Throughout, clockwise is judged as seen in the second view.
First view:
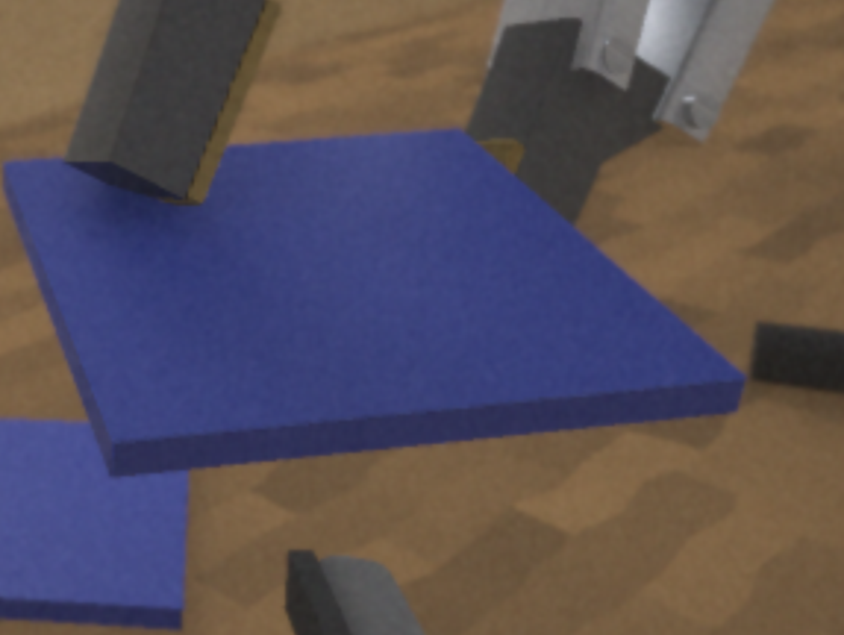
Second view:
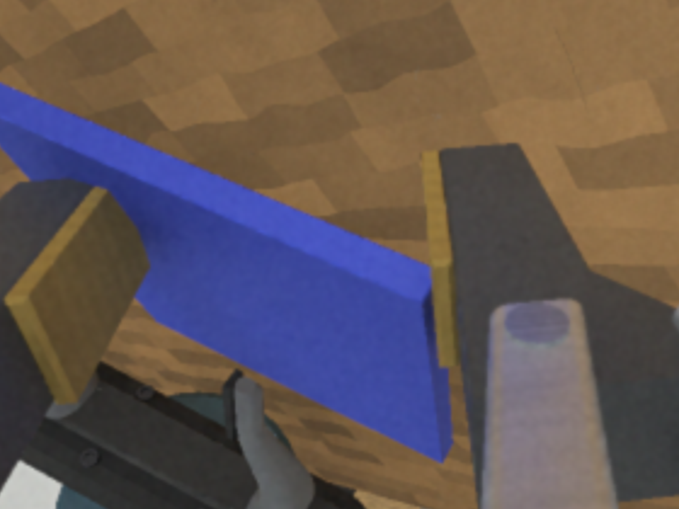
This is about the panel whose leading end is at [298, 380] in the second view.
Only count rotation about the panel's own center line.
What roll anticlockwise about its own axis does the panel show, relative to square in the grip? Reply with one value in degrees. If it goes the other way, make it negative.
-31.7
